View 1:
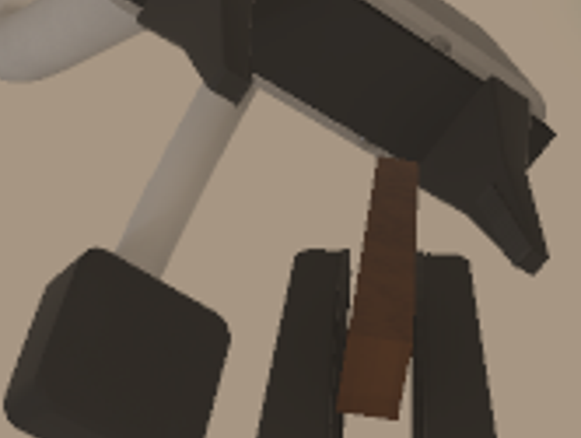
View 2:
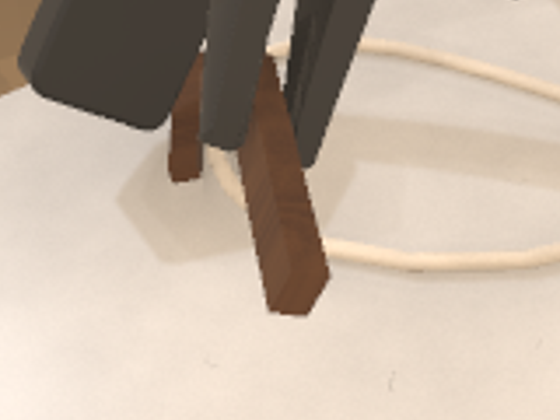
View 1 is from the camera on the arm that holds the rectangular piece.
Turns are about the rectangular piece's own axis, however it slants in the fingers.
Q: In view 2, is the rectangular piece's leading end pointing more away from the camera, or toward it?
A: Toward
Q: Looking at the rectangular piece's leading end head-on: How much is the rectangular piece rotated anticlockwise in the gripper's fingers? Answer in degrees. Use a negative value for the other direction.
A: 7
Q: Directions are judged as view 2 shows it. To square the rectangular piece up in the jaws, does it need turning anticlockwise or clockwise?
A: Clockwise
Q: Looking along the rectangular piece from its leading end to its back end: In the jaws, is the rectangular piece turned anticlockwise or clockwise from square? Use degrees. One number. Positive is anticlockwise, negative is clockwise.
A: 7
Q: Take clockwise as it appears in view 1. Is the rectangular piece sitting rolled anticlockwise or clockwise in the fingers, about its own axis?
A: Clockwise
